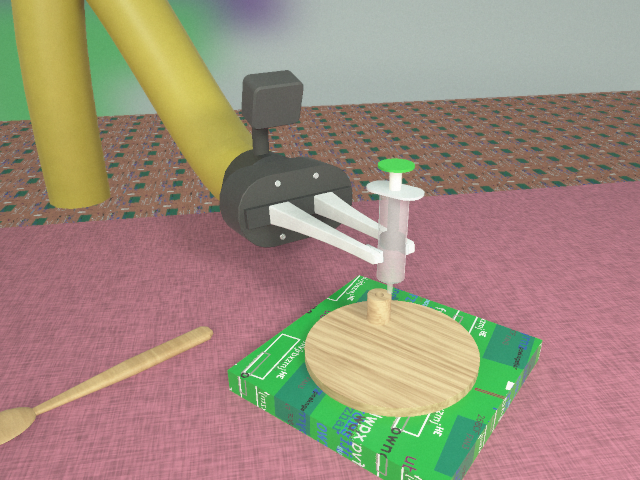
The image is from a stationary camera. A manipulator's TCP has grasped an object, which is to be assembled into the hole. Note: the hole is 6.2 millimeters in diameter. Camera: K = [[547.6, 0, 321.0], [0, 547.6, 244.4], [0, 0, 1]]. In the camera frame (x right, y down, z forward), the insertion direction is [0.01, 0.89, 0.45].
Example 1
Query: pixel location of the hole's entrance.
(379, 294)
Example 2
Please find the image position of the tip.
(389, 292)
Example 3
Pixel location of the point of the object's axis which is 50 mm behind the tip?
(393, 221)
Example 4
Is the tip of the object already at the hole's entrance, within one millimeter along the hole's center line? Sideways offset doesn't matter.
no
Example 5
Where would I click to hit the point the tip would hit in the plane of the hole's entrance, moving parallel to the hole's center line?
(389, 301)
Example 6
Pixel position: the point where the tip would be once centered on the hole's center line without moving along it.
(379, 285)
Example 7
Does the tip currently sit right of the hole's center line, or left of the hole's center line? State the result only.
right
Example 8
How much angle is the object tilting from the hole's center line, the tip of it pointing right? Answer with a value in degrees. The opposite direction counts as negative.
0
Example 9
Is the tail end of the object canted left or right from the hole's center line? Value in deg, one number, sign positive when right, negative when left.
0
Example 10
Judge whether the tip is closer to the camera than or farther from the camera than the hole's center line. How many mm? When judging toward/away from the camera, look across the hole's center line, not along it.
closer, 7.5 mm
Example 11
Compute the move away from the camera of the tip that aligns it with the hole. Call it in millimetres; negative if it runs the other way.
+7.5
